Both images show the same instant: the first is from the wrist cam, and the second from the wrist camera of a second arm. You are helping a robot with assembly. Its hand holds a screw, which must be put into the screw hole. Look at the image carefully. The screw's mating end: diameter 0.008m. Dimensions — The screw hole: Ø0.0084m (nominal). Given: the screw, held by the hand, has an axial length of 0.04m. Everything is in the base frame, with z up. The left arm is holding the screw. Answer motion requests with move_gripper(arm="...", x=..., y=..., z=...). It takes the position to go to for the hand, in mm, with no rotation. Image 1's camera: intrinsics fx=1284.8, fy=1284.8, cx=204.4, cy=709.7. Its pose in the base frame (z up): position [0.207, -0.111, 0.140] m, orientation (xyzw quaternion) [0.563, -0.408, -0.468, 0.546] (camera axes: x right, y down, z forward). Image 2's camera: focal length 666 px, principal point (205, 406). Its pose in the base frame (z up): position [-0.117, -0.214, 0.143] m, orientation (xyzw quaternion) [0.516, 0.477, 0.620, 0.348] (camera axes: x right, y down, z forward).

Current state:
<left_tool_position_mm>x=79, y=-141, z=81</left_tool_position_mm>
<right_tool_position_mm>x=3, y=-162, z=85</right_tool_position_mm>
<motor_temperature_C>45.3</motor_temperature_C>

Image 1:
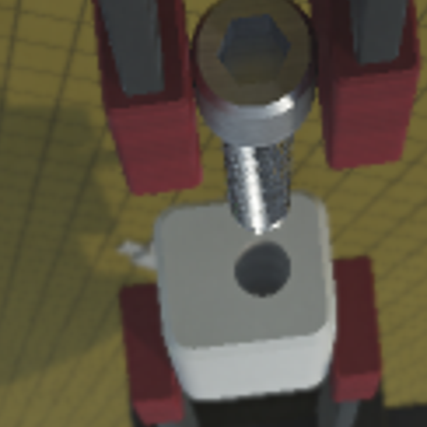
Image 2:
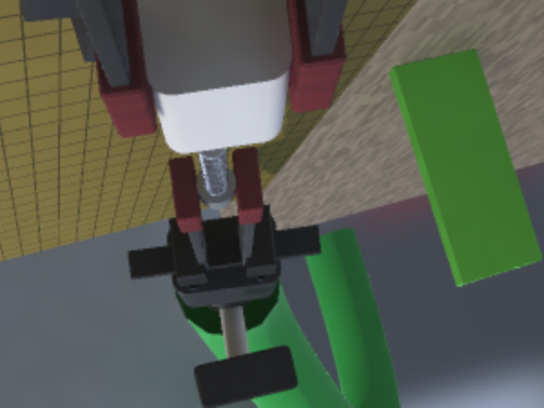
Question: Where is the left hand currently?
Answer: x=79, y=-141, z=81
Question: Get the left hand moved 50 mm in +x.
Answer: move_gripper(arm="left", x=129, y=-141, z=81)
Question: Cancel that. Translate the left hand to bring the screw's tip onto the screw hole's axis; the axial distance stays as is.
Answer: move_gripper(arm="left", x=79, y=-141, z=81)
